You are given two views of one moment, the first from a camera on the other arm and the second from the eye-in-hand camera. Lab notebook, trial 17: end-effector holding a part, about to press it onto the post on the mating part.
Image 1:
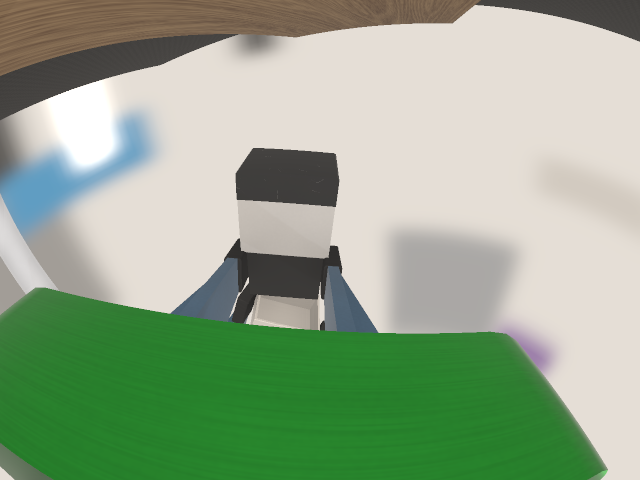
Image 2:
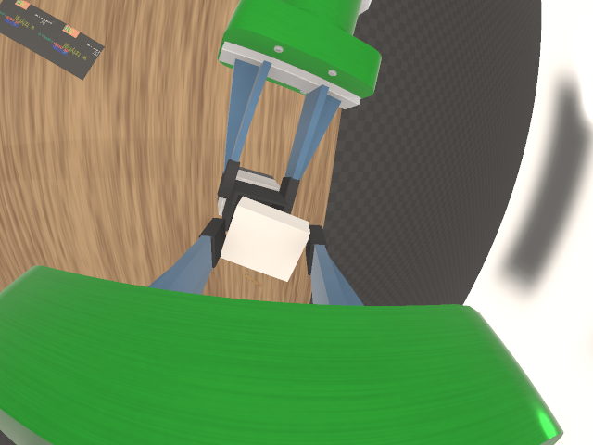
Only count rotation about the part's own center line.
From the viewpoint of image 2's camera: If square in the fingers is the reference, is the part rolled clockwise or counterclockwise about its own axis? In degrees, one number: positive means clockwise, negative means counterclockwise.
18
